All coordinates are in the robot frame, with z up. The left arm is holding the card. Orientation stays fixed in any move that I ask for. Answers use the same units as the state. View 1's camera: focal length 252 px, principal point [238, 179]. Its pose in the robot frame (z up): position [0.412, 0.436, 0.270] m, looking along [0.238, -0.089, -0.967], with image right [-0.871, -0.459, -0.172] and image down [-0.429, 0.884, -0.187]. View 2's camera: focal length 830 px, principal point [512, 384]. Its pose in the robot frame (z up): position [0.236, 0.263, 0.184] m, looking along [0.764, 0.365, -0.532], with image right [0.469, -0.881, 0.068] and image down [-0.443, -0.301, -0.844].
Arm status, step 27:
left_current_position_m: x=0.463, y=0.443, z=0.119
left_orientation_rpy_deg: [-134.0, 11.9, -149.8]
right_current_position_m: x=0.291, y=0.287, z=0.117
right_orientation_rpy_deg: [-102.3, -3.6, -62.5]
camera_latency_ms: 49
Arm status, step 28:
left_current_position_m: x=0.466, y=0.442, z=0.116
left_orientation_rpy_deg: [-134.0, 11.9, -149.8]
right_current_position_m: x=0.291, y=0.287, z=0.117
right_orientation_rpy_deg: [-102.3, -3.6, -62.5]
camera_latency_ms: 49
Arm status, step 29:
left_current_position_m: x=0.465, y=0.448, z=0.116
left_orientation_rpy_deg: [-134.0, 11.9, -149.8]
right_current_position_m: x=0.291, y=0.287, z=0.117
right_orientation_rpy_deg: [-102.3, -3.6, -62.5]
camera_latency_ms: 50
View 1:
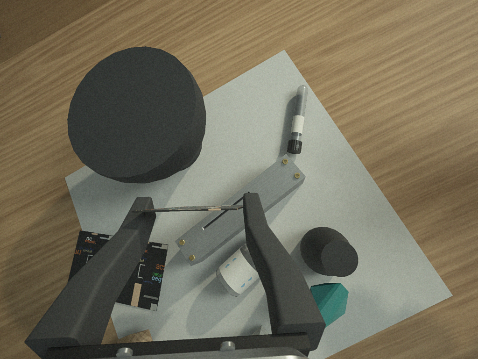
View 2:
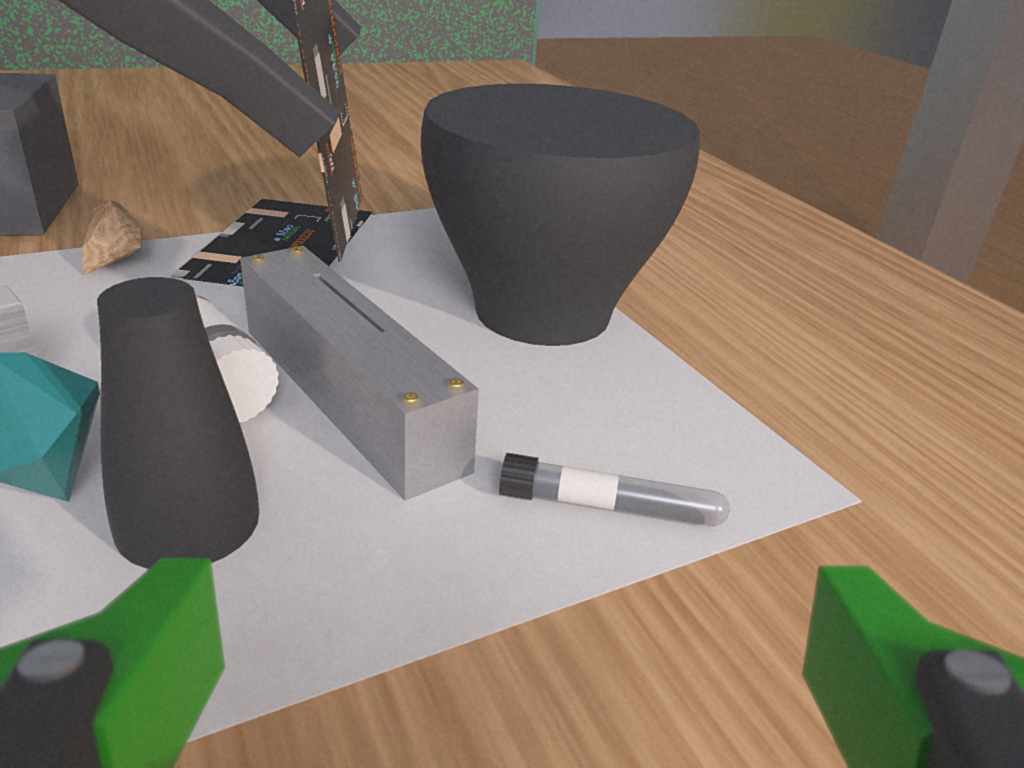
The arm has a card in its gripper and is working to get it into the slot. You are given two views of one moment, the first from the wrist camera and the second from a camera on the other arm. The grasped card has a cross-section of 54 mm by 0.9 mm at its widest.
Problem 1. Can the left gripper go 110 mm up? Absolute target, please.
x=0.465, y=0.448, z=0.226
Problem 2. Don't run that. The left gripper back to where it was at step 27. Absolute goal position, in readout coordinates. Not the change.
x=0.463, y=0.443, z=0.119
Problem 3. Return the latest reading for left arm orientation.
[-134.0, 11.9, -149.8]
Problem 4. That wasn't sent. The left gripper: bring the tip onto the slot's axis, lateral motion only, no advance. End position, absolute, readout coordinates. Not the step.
x=0.462, y=0.448, z=0.116
